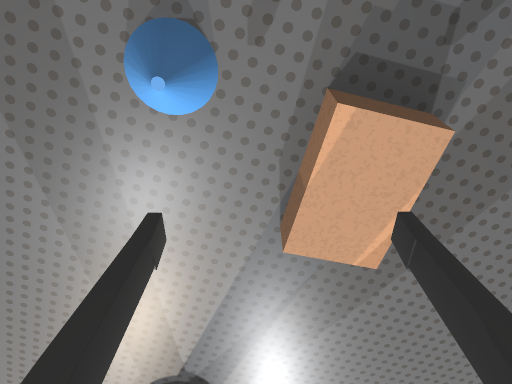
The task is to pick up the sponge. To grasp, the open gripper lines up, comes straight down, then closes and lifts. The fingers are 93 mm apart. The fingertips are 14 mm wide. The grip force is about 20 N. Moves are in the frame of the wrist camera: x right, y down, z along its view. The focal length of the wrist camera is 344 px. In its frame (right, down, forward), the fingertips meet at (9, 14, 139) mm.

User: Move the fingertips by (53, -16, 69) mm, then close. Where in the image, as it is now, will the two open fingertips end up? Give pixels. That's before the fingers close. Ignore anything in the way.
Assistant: (282, 189) and (435, 188)

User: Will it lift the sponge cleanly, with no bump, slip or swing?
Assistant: Yes

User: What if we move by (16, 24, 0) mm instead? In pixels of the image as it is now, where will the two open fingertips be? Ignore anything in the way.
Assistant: (205, 287) and (434, 286)

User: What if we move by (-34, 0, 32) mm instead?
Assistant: (113, 220) and (301, 219)
